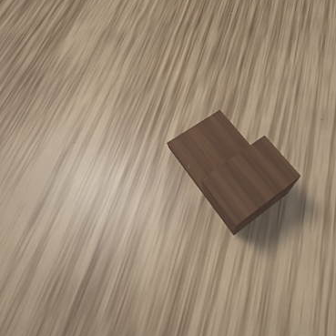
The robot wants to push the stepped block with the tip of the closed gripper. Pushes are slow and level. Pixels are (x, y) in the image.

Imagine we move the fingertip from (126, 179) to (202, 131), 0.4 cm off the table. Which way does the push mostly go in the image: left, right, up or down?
right

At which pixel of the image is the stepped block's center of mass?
(238, 177)

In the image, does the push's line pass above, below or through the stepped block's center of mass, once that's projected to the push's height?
Above it

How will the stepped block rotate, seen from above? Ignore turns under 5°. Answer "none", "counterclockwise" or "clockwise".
clockwise
